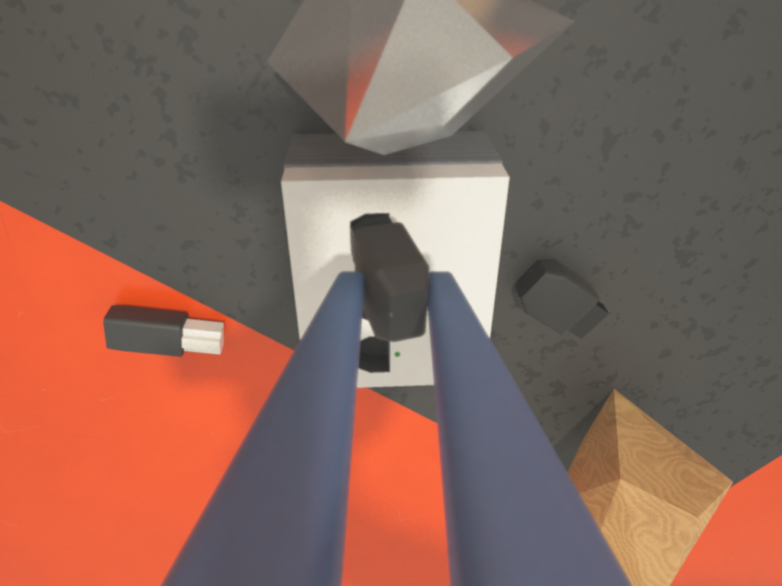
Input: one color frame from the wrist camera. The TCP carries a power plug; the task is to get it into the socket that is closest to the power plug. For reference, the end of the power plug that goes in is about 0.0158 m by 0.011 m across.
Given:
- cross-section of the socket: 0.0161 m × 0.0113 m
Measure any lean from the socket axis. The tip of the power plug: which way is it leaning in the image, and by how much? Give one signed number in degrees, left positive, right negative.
14°
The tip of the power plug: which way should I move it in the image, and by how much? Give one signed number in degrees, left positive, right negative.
-14°
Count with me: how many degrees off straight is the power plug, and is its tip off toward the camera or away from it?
5 degrees, toward the camera.
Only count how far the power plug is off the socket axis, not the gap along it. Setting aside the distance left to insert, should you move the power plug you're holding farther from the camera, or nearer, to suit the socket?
Farther
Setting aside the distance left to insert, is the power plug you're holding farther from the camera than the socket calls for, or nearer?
Nearer
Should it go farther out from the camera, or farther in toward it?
Farther out from the camera, 3 mm.
